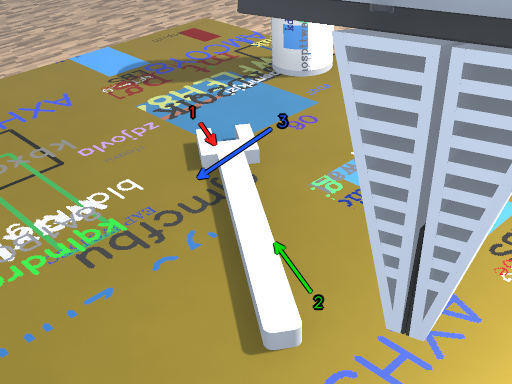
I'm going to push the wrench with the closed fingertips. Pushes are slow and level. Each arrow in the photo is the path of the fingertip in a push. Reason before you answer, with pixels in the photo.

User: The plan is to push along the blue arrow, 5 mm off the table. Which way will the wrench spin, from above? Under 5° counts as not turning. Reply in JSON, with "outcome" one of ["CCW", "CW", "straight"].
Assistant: Center of mass: (243, 202)
Path: (270, 129) to (198, 177)
Looking along the push, its line passes 41 mm right of the center of mass.
Pushing on the right turns it counterclockwise.
Answer: {"outcome": "CCW"}
